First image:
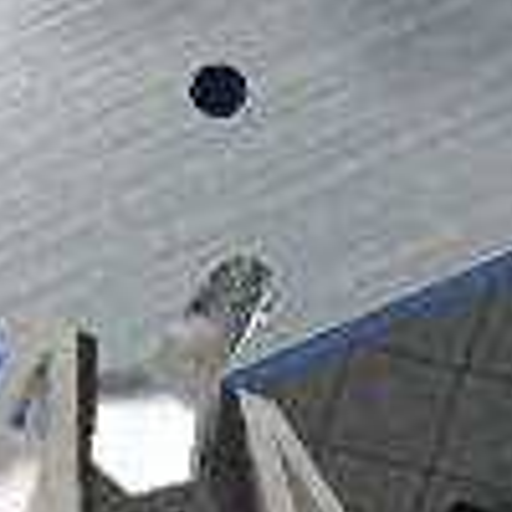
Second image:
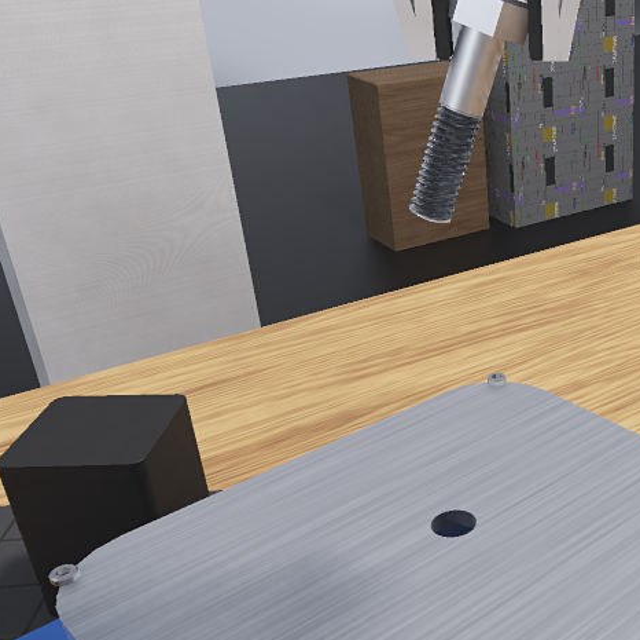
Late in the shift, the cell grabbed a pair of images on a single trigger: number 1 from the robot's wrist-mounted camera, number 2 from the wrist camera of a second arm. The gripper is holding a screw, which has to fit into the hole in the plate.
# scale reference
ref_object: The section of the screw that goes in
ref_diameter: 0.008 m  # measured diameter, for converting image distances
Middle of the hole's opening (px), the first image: (218, 90)
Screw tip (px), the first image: (245, 284)
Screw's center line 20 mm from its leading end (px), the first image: (197, 349)
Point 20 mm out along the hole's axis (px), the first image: (229, 130)
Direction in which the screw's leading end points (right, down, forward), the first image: [0.35, -0.14, 0.93]
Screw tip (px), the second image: (429, 214)
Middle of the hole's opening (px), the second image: (453, 523)
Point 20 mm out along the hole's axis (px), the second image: (446, 442)
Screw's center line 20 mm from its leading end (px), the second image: (461, 107)
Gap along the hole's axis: 65.4 mm
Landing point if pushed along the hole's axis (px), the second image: (457, 510)
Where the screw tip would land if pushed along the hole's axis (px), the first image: (207, 116)
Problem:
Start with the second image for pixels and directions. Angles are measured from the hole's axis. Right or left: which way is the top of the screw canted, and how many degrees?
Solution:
Right, 21 degrees
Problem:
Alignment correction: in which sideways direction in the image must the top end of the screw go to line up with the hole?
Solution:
Left
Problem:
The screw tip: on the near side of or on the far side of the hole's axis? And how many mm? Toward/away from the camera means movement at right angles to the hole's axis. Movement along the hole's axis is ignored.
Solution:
Far side, 4.6 mm
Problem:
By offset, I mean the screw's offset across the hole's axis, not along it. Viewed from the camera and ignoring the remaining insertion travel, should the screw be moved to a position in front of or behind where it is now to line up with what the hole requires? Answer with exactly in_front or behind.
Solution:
in_front
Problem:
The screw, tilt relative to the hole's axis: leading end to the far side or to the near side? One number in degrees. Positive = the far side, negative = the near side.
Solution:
-1
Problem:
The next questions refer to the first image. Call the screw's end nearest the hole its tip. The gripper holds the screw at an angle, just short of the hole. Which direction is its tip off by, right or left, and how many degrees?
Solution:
Right, 19 degrees
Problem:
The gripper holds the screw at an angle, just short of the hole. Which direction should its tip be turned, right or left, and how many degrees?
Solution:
Left, 19 degrees
